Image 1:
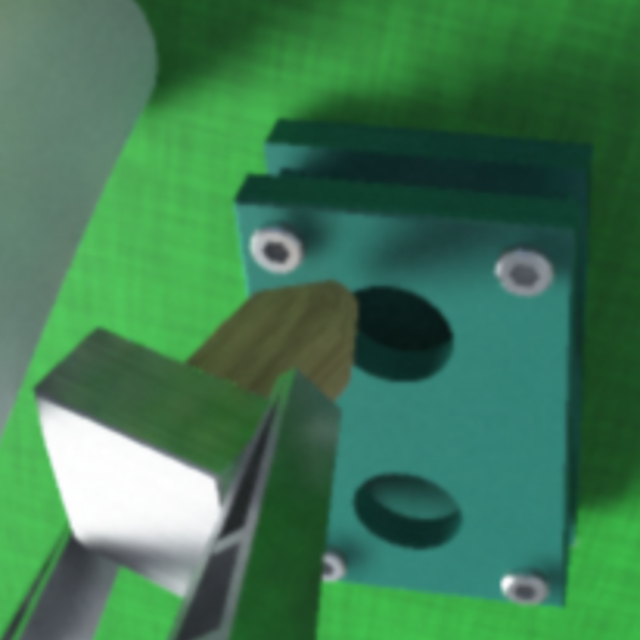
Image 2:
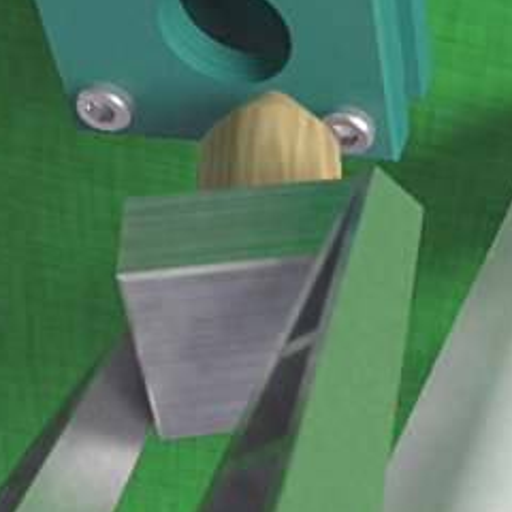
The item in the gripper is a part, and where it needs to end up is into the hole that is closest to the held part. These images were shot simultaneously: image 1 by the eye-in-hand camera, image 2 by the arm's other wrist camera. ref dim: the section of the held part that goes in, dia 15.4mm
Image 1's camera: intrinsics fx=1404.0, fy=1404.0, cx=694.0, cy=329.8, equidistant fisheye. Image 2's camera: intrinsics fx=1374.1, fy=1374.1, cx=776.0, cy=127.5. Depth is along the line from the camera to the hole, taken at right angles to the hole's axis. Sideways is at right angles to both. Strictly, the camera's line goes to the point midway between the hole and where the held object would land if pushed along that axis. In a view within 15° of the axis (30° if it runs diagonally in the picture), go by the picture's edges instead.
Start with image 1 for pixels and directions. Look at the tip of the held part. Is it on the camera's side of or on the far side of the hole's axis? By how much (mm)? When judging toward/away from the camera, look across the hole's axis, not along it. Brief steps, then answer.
Image 1: tip at (338, 299), hole at (392, 335)
Image 2: tip at (270, 108), hole at (225, 31)
Let g be the gap along the axis, d the offset away from image 1's camera, and s the offset to the right in image 1
s ≈ -7.7 mm
In image 1 it looks -2.0 mm out along the axis: 0.68 g + 0.73 d + 0.02 s = -2.0
In image 2 it looks 5.4 mm out along the axis: 0.68 g - 0.71 d + 0.17 s = 5.4
Solving: g = 3.7 mm, d = -5.9 mm
Answer: camera's side, 5.9 mm
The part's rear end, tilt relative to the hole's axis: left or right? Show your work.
Tip at (338, 299)
30 mm back along its center line: (187, 461)
If it were straight, that would be at (269, 481)
The difference has a component of 85.3 px left
At about 9.48 px/mm, that's 85.3 / 9.48 = 9.0 mm
Its rear end leans asin(9.0 / 30) = 17° that way, so its tip points right
Answer: left
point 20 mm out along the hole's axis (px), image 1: (354, 449)
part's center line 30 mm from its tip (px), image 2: (270, 287)
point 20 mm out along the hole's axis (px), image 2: (157, 141)
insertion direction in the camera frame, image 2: [0.05, -0.64, 0.77]
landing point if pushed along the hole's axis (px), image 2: (280, 89)
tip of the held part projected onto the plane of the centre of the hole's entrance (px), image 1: (345, 280)
